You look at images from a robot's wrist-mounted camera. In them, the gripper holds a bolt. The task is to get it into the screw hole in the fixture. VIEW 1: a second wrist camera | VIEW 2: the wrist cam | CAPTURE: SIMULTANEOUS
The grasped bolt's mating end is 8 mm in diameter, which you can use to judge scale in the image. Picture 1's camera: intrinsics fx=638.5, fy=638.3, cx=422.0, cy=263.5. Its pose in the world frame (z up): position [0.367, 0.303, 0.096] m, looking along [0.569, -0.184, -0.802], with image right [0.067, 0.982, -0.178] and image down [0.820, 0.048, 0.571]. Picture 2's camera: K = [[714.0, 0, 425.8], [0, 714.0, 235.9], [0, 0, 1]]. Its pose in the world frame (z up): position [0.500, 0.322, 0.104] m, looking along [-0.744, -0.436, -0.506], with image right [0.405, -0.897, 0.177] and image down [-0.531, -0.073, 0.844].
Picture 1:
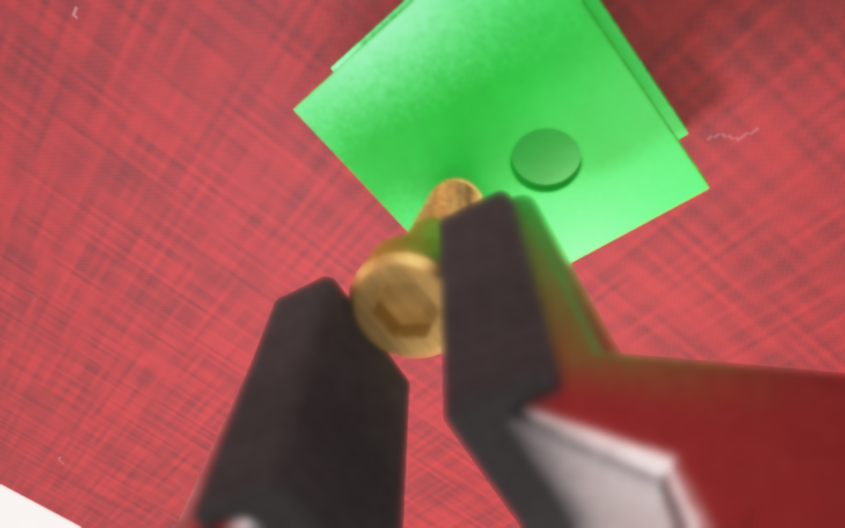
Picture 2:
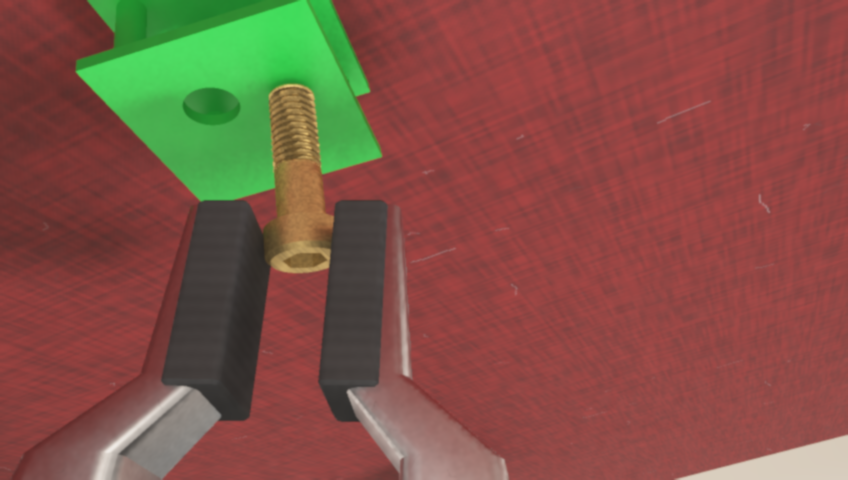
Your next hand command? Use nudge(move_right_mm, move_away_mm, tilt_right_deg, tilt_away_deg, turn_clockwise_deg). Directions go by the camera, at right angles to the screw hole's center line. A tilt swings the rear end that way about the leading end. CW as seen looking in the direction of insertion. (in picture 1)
nudge(11.1, -8.2, 3, 8, 0)
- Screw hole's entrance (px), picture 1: (545, 161)
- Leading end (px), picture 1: (456, 203)
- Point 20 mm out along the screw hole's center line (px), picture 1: (541, 242)
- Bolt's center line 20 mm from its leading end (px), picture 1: (427, 265)
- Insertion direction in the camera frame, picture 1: [0.18, -0.57, 0.80]
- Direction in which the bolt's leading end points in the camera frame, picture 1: [0.22, -0.44, 0.87]
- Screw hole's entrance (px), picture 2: (211, 106)
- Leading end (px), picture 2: (291, 95)
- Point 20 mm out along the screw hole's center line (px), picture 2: (214, 202)
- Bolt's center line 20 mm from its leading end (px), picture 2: (300, 199)
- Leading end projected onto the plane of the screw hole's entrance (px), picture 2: (290, 92)
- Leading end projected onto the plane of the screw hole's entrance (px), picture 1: (457, 201)
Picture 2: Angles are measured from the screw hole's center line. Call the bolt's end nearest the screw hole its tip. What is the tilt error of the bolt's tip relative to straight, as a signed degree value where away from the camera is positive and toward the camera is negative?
-8.9°
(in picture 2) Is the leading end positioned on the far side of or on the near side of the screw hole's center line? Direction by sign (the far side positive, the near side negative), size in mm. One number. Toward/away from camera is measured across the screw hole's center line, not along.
-3
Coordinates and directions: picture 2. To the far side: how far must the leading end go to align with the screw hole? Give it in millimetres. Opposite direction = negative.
3
